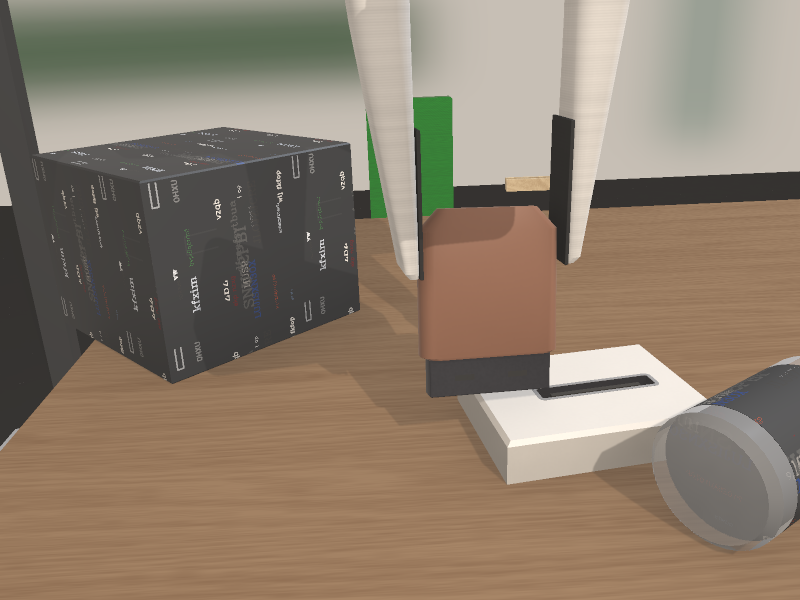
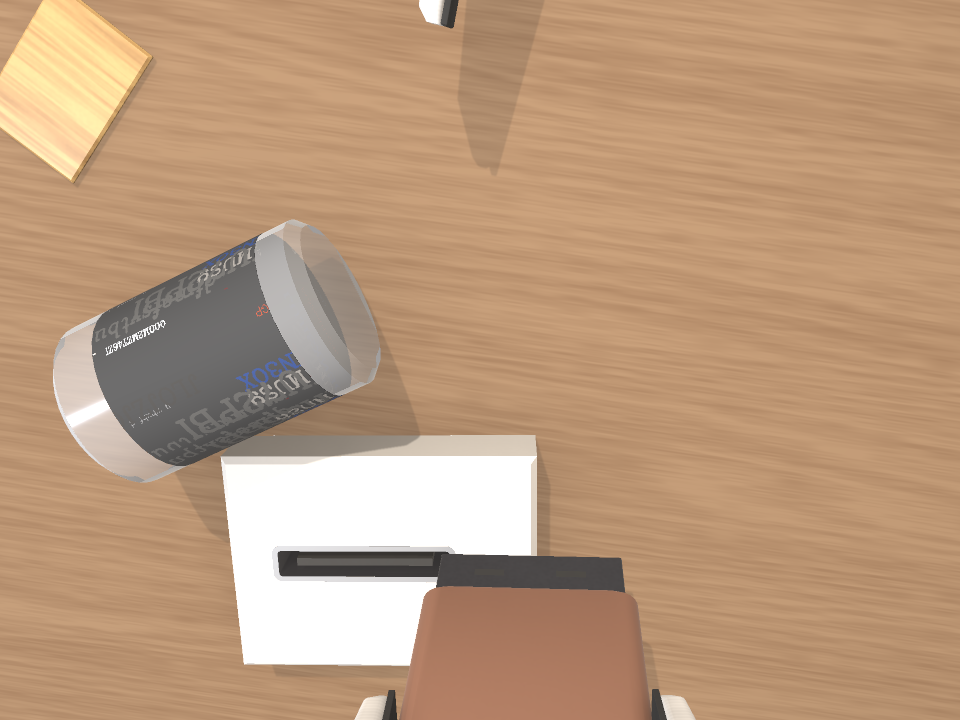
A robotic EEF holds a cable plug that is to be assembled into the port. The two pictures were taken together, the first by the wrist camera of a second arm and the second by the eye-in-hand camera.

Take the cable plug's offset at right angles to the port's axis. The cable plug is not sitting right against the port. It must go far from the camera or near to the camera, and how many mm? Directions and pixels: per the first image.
Far from the camera, by 15.1 mm.

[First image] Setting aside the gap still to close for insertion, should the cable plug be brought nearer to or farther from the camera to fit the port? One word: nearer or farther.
farther

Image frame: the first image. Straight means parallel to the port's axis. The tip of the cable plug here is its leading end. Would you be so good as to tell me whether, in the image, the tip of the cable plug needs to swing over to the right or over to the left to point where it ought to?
It needs to swing 2° over to the left.

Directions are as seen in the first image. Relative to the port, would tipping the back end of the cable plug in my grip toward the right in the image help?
Yes

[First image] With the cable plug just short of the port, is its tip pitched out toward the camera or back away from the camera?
Out toward the camera

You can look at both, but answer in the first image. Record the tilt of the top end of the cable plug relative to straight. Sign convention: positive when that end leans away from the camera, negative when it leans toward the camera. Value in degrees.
12°

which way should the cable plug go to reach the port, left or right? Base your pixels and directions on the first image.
right
